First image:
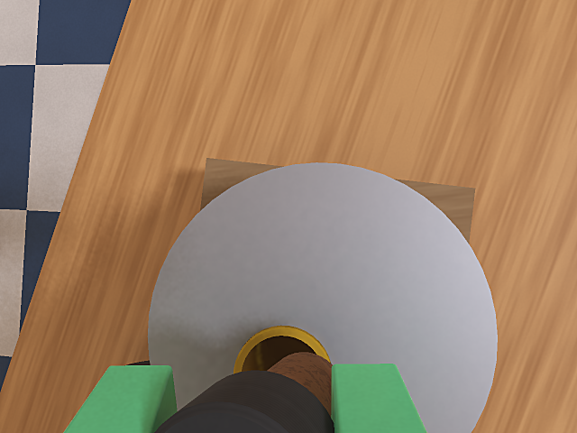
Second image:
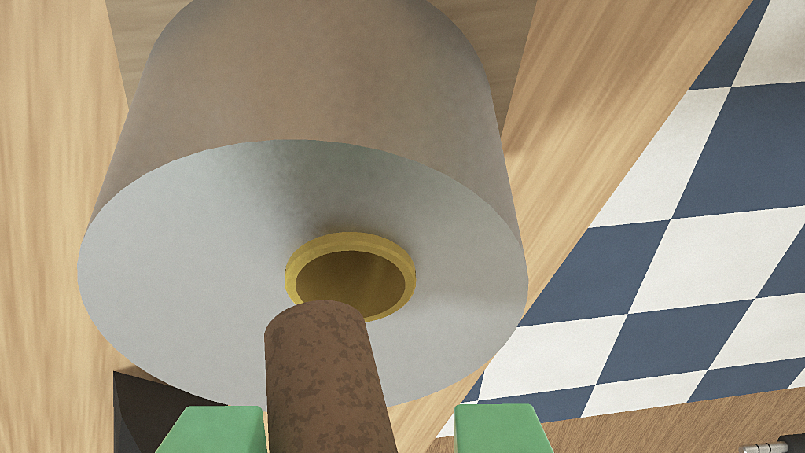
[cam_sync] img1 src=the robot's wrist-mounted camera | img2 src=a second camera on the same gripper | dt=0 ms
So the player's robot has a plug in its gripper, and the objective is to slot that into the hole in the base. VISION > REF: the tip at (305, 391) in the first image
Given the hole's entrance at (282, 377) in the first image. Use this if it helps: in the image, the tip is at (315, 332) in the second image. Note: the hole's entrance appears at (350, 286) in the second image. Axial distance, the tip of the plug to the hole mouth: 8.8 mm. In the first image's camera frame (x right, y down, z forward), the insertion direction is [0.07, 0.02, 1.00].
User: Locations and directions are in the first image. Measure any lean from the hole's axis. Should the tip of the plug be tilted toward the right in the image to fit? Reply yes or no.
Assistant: no

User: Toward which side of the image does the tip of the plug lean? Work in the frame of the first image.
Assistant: Right
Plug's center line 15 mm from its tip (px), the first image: (286, 416)
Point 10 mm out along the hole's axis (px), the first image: (278, 390)
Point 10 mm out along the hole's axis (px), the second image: (350, 339)
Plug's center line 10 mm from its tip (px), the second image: (323, 389)
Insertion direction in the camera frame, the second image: [-0.04, -0.73, 0.68]
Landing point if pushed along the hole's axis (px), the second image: (317, 286)
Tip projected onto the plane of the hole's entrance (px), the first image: (307, 379)
